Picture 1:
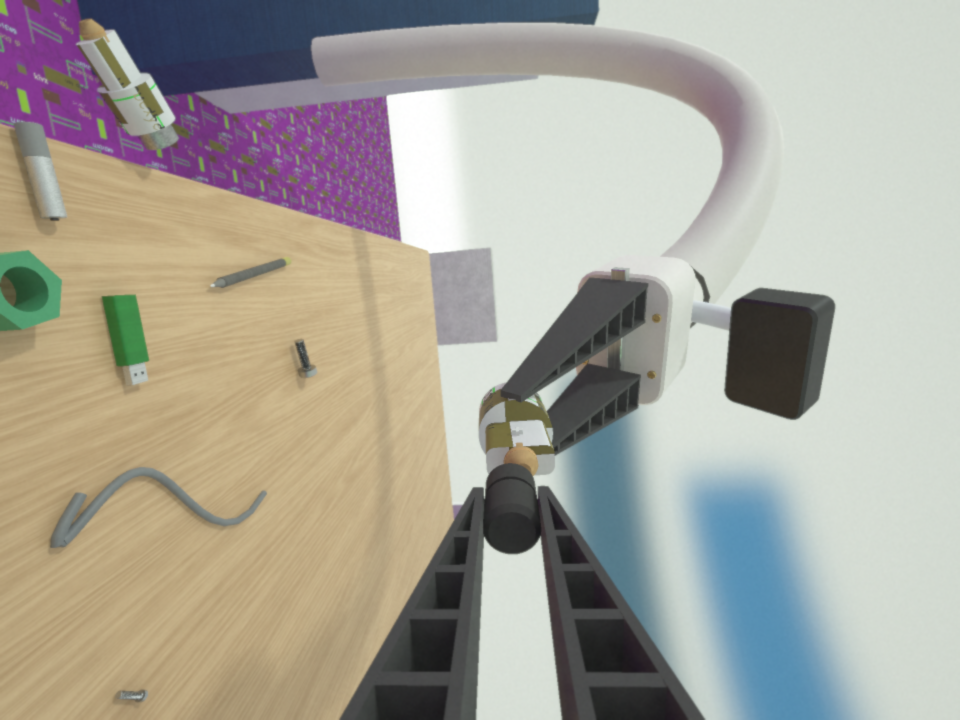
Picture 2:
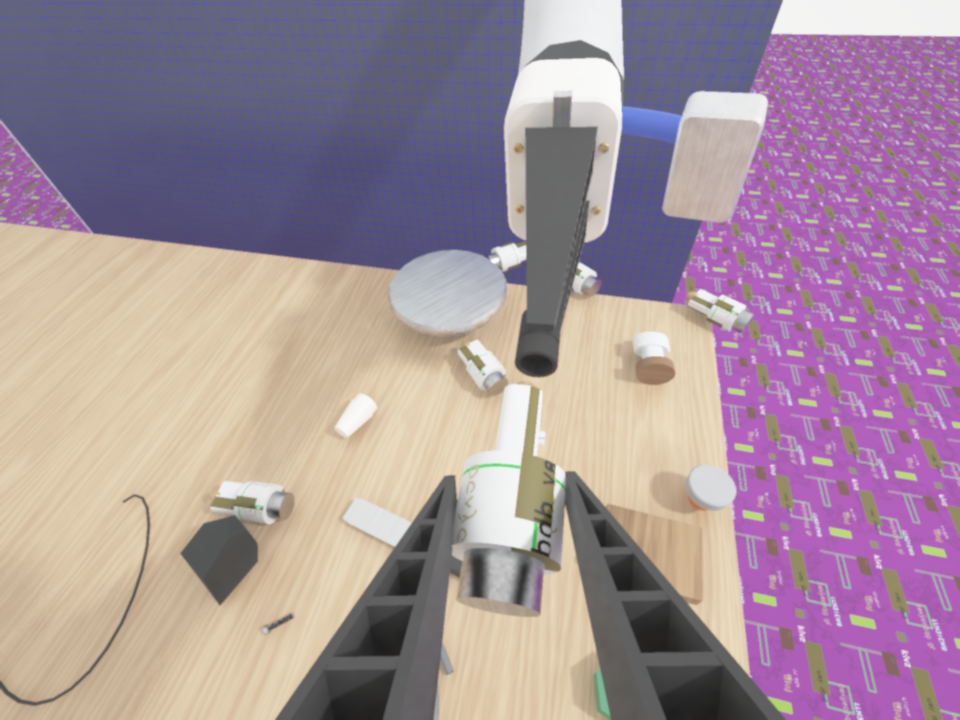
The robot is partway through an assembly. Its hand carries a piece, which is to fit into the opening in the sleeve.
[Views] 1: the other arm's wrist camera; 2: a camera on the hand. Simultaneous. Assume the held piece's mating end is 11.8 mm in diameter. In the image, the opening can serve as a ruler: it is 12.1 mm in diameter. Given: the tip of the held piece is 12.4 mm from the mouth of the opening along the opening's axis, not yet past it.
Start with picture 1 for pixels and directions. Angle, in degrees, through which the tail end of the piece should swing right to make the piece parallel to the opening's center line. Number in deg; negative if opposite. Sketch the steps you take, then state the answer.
Tip at [522, 471]
50 mm back along its center line: [512, 416]
If it were straight, that would be at [517, 416]
The difference has a component of 4.9 px left
At about 2.28 px/mm, that's 4.9 / 2.28 = 2.1 mm
Its tail end leans asin(2.1 / 50) = 2° that way, so its tip points right
Final answer: +2
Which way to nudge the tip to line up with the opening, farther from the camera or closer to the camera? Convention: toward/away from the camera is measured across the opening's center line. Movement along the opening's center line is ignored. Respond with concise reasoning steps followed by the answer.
Picture 1: tip at [522, 471], opening at [510, 485]
Picture 2: tip at [525, 386], opening at [535, 365]
Let g be the gap along the axis, d the offset away from picture 1's camera, and s the offset to the right in picture 1
s ≈ 4.1 mm
In picture 1 it looks 4.2 mm out along the axis: 0.5 g - 0.87 d + 0.02 s = 4.2
In picture 2 it looks 7.2 mm out along the axis: 0.79 g + 0.02 d - 0.62 s = 7.2
Solving: g = 12.3 mm, d = 2.3 mm
Final answer: closer
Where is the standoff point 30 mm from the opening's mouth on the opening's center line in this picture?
[508, 443]
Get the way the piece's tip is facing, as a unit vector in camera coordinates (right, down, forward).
[0.00, 0.25, -0.97]
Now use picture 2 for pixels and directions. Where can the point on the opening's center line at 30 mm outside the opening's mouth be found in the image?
[527, 440]
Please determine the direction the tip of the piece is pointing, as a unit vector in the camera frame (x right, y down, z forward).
[0.16, -0.80, 0.58]
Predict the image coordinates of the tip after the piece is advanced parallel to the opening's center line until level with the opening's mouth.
[529, 357]
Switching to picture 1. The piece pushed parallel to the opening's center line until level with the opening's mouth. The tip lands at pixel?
[524, 491]
